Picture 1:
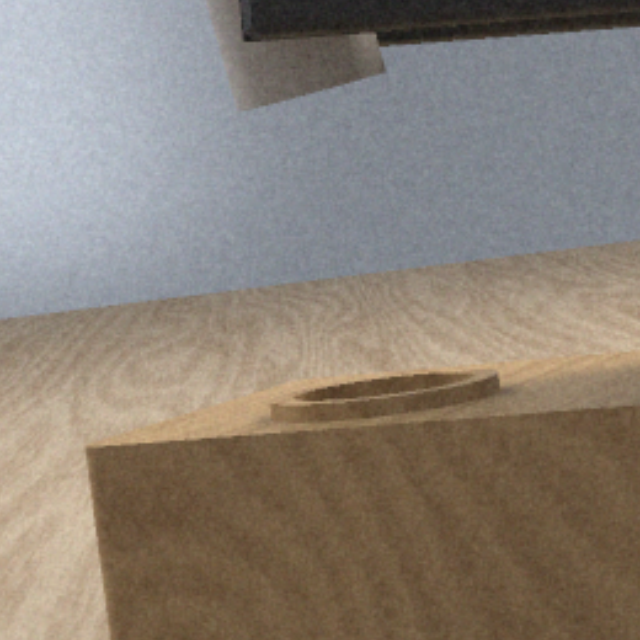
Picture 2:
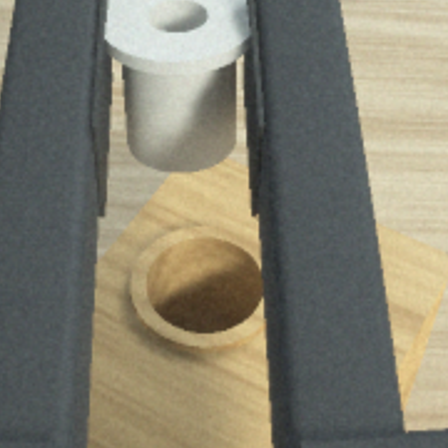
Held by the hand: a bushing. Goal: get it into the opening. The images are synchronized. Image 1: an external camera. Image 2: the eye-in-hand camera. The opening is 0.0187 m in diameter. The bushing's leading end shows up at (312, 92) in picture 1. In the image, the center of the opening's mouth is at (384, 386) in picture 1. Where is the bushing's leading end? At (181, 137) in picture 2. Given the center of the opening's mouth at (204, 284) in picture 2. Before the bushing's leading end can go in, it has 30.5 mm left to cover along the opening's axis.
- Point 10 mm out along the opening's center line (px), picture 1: (372, 289)
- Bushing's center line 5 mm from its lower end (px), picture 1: (298, 43)
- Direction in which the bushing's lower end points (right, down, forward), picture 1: [0.26, 0.96, 0.11]
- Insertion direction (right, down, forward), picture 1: [0.12, 0.99, 0.06]
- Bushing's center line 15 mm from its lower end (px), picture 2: (178, 48)
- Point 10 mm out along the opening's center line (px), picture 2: (205, 247)
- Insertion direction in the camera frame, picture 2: [0.00, 0.78, 0.62]
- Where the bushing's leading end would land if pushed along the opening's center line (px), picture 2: (182, 264)
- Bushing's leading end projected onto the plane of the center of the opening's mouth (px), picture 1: (349, 394)
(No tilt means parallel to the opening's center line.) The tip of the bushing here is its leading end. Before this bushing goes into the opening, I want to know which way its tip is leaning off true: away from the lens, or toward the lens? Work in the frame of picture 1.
Away from the lens
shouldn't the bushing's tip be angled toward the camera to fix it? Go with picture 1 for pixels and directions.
yes
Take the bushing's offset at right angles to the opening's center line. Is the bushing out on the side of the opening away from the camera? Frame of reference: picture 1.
No
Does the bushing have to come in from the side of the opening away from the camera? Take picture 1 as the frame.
No
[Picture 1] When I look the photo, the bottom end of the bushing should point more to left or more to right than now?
left
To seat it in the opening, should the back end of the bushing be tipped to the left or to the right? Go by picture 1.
right
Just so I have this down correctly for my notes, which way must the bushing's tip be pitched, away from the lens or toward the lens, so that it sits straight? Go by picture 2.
Away
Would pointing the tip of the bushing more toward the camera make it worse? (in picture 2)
Yes
